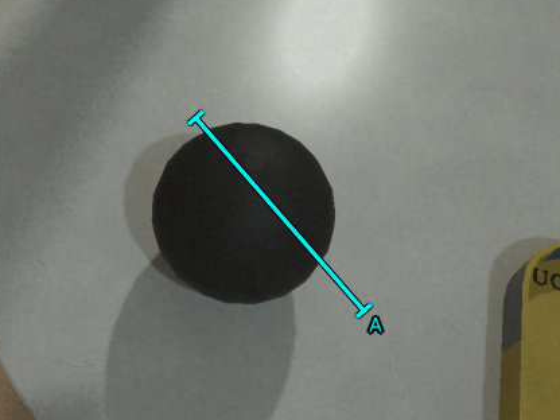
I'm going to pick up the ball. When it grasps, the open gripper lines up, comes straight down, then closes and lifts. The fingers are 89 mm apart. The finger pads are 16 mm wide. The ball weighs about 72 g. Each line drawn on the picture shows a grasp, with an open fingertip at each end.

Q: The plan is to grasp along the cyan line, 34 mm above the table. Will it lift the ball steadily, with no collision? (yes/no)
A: yes
